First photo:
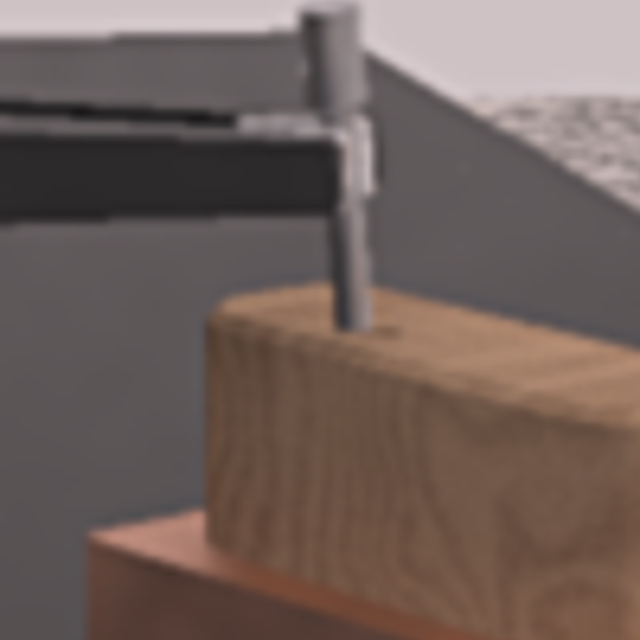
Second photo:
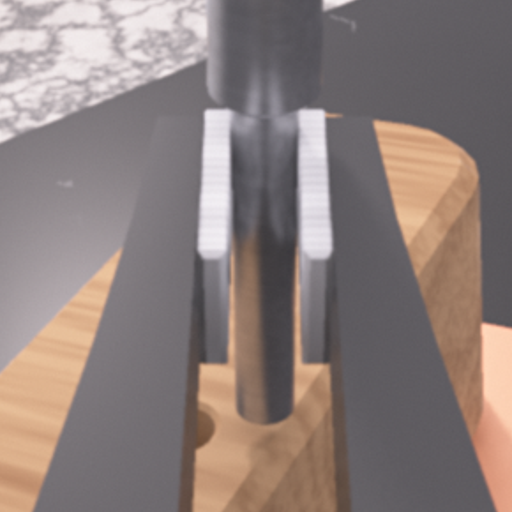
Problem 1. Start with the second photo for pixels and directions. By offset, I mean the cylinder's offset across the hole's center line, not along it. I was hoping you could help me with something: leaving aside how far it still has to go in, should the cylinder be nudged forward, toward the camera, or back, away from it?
back
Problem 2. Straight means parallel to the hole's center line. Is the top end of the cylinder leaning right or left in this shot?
Right.
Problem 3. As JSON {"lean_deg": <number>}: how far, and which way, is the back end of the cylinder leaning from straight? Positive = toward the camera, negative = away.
{"lean_deg": 3.9}
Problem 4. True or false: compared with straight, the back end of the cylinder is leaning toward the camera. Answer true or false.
true
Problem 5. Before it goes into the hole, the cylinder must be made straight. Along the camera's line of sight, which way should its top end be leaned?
Away from the camera
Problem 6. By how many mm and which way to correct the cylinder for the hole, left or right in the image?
7.7 mm left
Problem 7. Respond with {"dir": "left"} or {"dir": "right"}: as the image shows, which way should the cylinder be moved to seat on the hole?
{"dir": "left"}
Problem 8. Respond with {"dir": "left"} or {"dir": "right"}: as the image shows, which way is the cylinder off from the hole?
{"dir": "right"}
